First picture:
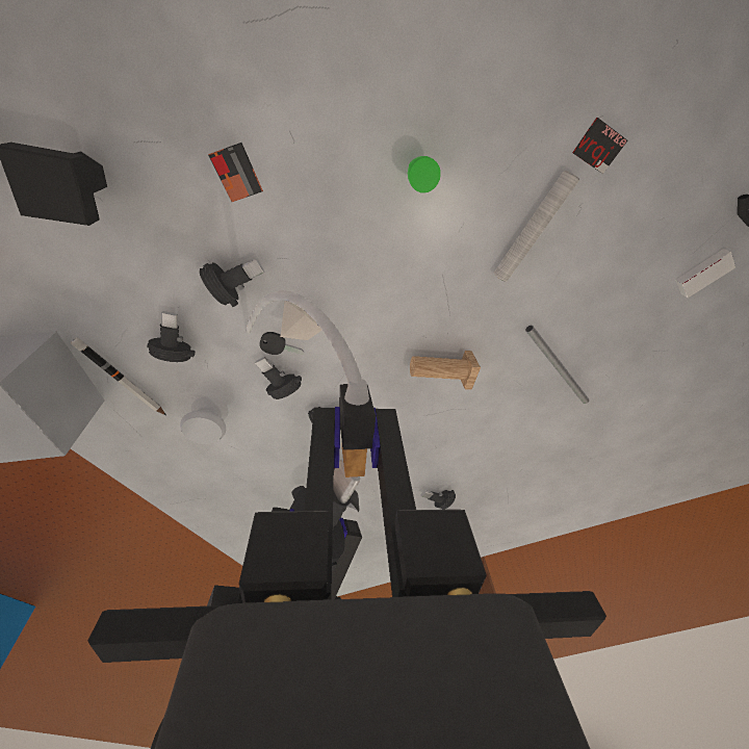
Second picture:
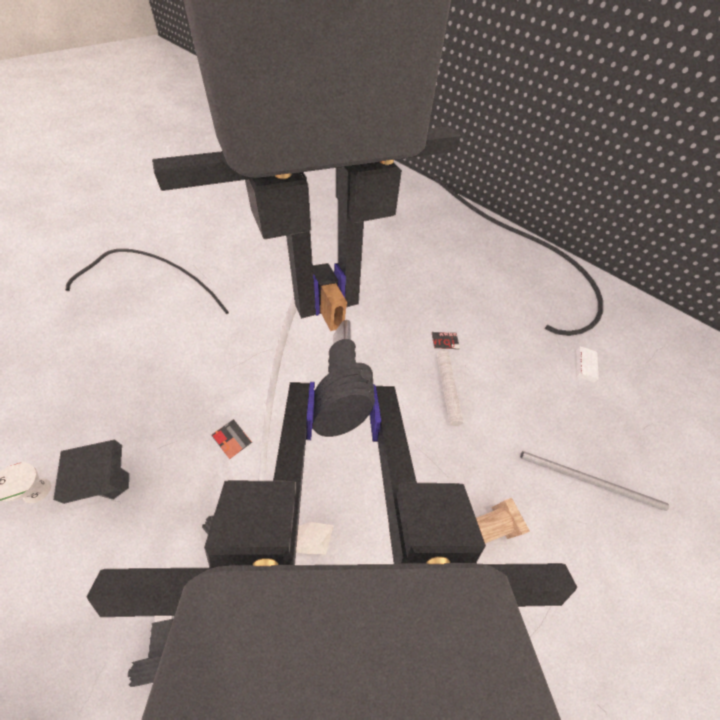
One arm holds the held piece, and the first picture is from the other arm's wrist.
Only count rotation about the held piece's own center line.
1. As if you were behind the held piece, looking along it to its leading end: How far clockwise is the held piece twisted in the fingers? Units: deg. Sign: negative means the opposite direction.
23.2
